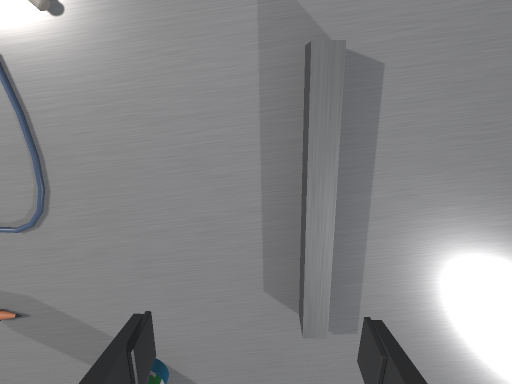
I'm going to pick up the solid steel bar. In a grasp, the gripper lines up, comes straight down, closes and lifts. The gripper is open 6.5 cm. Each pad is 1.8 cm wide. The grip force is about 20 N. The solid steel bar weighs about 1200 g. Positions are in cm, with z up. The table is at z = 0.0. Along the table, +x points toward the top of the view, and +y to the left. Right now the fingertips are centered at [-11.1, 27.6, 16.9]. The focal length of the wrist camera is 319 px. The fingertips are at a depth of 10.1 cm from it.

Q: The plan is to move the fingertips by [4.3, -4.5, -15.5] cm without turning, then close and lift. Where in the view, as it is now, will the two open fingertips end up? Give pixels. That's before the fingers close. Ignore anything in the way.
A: [278, 126] and [367, 128]

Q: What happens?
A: It swings in the fingers, since they grip too far from its center of mass.
